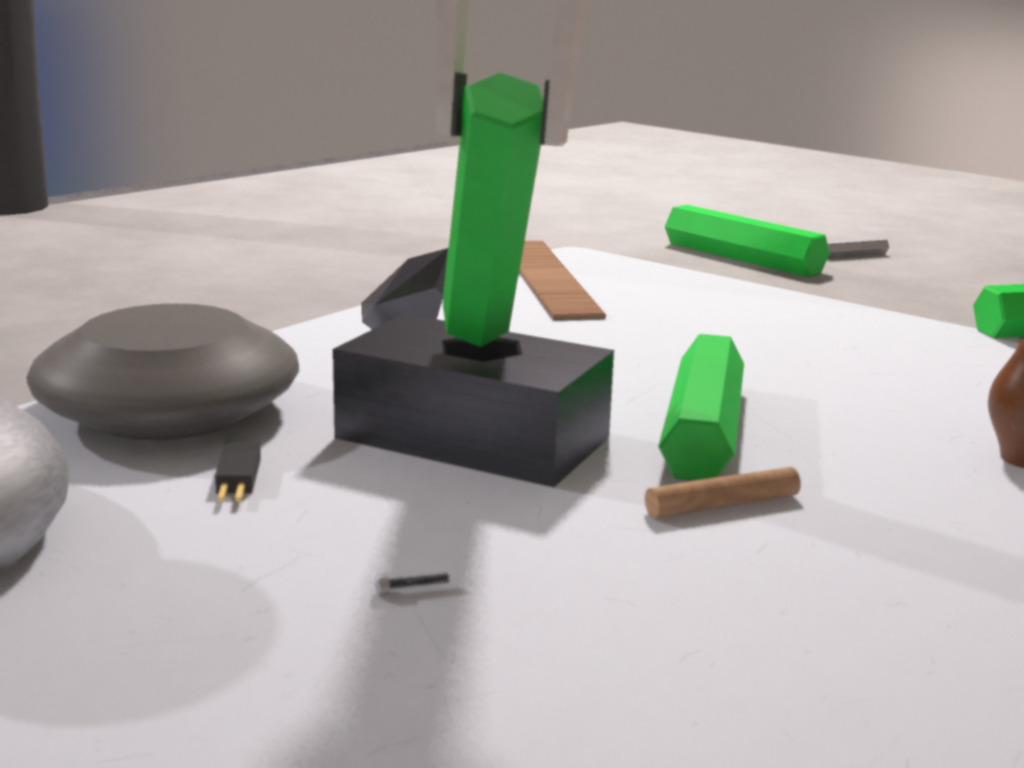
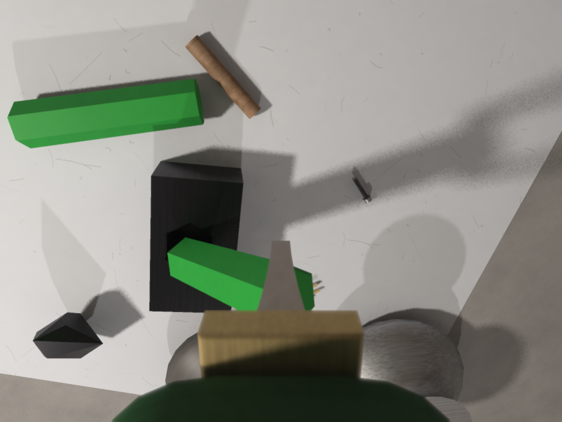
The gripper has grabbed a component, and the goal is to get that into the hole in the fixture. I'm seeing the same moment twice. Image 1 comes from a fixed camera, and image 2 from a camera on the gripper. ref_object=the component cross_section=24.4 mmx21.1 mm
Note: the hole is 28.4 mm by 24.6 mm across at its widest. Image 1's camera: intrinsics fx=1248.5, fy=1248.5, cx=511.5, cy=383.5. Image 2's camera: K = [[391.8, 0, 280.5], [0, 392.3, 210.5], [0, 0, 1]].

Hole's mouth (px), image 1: [481, 347]
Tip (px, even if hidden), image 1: [475, 320]
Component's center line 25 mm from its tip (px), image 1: [482, 269]
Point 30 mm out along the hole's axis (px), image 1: [483, 260]
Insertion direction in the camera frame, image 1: [-0.03, 0.94, 0.34]
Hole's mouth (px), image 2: [189, 247]
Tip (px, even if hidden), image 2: [187, 259]
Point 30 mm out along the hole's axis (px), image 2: [183, 274]
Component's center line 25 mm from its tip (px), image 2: [206, 266]
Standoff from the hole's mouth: 9 mm
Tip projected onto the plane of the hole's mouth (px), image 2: [188, 252]
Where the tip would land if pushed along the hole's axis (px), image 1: [474, 346]
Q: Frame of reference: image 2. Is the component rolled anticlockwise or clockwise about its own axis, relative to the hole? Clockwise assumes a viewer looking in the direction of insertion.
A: Anticlockwise
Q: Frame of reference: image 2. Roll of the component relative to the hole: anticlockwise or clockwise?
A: Anticlockwise
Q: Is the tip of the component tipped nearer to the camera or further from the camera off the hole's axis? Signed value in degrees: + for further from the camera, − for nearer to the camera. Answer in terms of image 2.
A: 23
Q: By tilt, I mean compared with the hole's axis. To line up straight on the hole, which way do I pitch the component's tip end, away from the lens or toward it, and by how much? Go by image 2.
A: Toward the lens, 23°
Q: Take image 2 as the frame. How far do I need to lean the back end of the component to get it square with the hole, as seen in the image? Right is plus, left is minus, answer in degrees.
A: -23°
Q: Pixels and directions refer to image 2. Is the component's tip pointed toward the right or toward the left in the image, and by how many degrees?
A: Toward the left, 23°
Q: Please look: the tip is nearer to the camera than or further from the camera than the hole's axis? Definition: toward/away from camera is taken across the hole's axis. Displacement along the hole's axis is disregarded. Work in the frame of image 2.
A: Further
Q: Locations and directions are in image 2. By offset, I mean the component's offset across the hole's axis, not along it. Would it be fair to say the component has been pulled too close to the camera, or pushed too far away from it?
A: pushed
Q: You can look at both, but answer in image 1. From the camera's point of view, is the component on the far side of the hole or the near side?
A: The far side
